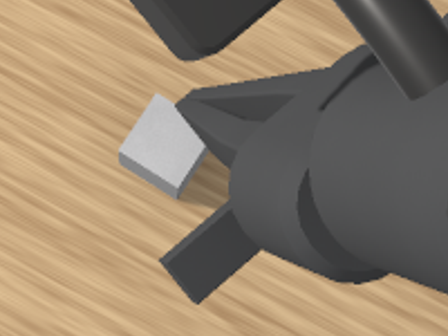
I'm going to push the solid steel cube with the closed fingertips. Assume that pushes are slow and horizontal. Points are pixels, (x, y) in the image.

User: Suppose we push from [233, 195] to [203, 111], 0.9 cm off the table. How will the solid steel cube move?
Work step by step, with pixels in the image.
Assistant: In the image, it goes mostly up.
The center of mass is at [166, 147].
The push's line passes right of the center of mass.
Pushing up, right of the center of mass, turns it counterclockwise.
Answer: It slides, and turns counterclockwise by about 40° (seen from above).
